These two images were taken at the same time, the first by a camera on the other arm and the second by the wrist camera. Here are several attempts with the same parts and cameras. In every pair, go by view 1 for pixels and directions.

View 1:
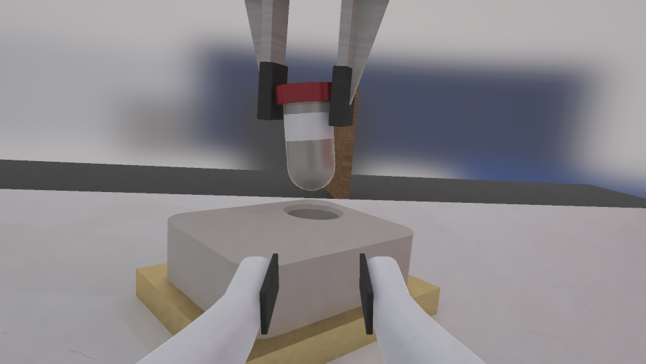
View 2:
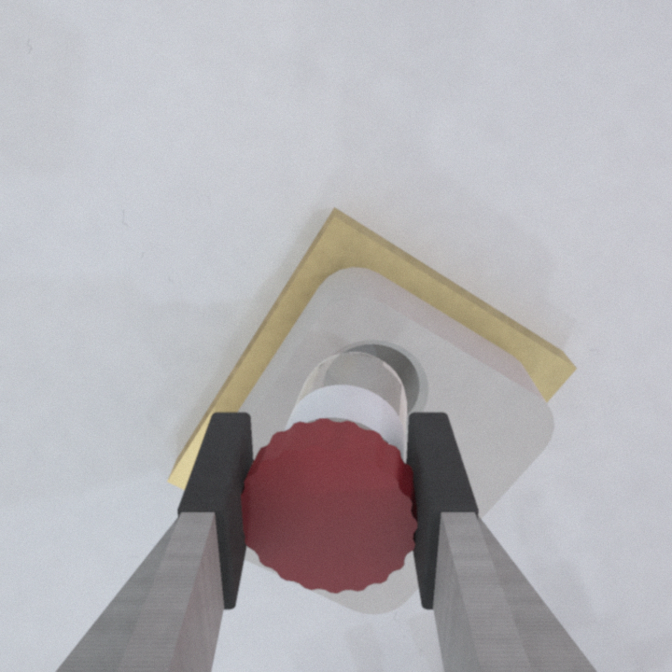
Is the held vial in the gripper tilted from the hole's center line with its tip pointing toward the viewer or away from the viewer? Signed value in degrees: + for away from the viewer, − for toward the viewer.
-3

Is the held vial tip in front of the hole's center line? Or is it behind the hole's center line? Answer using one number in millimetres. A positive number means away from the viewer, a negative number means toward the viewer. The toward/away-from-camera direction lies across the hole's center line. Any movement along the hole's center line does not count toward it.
8

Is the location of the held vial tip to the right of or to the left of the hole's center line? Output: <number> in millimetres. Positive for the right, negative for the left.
-1
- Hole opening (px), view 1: (313, 211)

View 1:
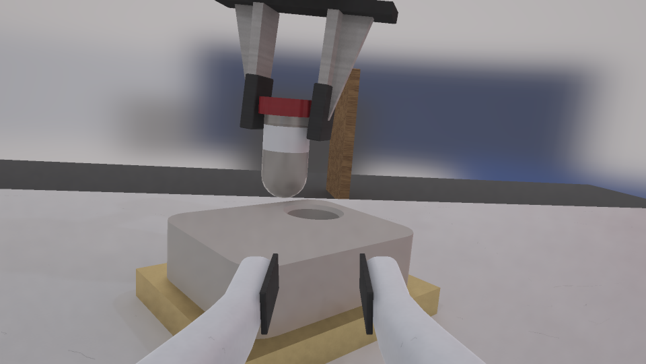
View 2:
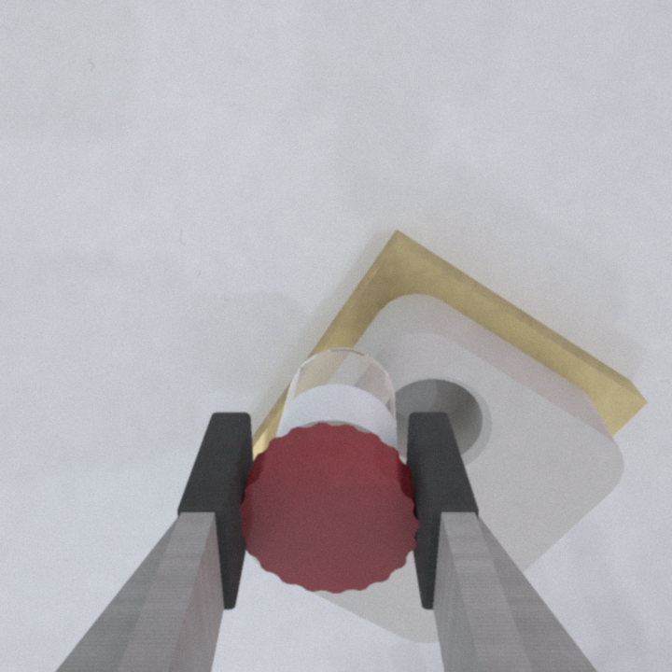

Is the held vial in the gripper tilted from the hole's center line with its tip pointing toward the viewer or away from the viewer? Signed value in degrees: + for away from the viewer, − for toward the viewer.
0

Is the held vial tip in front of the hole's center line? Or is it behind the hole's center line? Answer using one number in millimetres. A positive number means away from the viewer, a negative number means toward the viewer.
21

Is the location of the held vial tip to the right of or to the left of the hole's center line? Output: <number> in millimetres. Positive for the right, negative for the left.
-16
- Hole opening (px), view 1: (313, 211)

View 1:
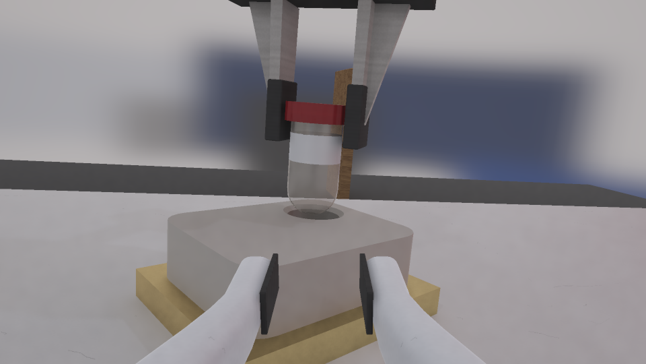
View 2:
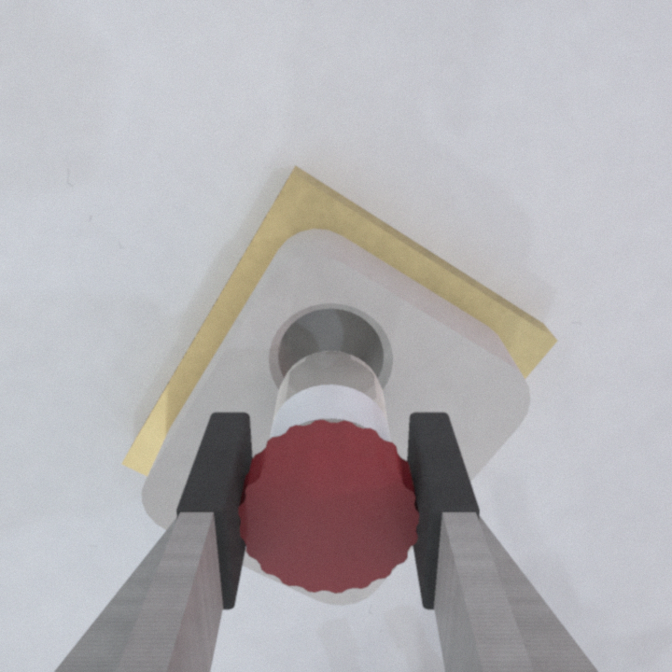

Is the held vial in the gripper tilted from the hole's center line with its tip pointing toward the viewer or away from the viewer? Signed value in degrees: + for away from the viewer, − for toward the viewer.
0

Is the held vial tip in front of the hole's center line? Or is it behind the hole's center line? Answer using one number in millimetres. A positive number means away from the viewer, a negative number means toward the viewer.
-4

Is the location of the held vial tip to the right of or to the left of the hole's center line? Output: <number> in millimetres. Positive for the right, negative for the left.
-1
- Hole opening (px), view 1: (313, 211)
